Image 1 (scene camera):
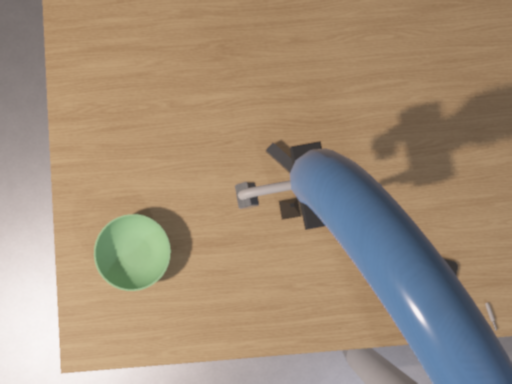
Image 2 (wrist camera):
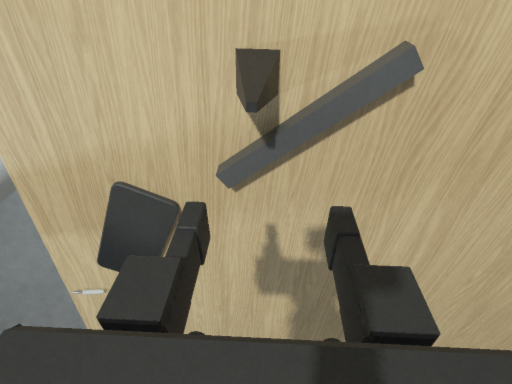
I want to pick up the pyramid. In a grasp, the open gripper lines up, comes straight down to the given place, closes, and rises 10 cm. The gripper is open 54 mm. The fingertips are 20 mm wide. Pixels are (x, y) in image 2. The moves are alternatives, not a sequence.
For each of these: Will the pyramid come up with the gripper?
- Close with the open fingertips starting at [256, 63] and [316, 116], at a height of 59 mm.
No.
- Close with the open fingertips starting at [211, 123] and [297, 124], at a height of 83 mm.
No.
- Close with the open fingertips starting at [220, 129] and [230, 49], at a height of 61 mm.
No.
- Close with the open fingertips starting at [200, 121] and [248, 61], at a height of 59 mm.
No.
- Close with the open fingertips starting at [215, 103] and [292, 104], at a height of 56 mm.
Yes.
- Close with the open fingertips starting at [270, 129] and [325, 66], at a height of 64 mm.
No.
